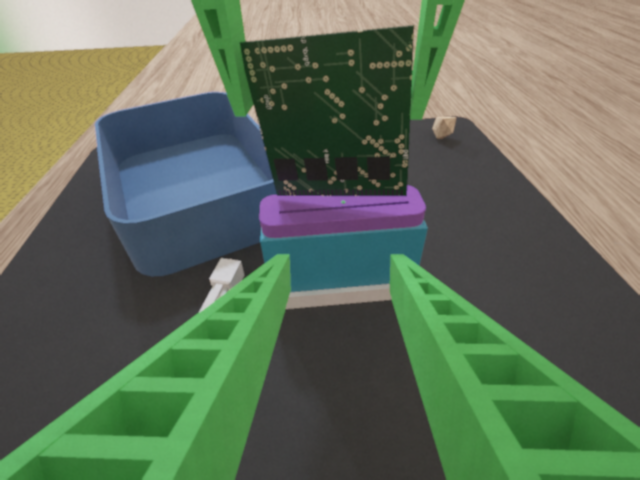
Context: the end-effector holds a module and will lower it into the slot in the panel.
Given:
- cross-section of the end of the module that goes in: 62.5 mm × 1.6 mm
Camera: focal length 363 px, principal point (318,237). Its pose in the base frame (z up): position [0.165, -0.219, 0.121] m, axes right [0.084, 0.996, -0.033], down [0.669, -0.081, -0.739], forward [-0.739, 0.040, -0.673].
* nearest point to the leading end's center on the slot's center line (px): (344,199)
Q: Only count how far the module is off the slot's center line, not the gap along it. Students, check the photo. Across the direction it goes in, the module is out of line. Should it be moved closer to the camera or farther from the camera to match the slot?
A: Closer
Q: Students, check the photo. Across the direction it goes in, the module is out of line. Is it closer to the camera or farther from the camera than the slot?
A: Farther
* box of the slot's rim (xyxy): [280, 201, 408, 213]
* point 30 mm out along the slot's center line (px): (345,151)
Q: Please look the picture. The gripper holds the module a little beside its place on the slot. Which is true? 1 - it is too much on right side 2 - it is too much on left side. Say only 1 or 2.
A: 2
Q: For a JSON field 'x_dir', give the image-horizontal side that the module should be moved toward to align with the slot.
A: right
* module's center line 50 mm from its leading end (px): (327,91)
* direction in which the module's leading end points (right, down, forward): [0.13, 0.72, 0.68]
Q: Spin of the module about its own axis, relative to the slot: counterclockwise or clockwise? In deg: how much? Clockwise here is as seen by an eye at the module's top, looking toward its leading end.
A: clockwise, 14.9 degrees
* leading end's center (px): (339,195)
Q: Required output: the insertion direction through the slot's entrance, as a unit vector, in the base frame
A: [0.00, 0.00, -1.00]
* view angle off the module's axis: 53.4 degrees
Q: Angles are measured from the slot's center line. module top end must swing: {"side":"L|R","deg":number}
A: {"side":"R","deg":5.6}
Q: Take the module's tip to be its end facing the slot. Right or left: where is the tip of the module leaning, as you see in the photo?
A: right
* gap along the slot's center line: 5 mm
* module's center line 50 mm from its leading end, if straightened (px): (340,89)
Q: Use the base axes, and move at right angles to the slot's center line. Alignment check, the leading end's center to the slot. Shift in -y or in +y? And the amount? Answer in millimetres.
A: +y, 2 mm
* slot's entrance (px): (344,207)
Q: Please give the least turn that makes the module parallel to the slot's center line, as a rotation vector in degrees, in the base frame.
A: [-6, 0, 0]
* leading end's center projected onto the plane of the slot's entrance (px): (339,203)
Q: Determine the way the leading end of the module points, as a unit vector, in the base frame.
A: [0.00, 0.10, -1.00]
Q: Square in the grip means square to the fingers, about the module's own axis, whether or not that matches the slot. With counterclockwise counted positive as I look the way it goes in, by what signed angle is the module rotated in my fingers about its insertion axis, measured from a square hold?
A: -2.9°
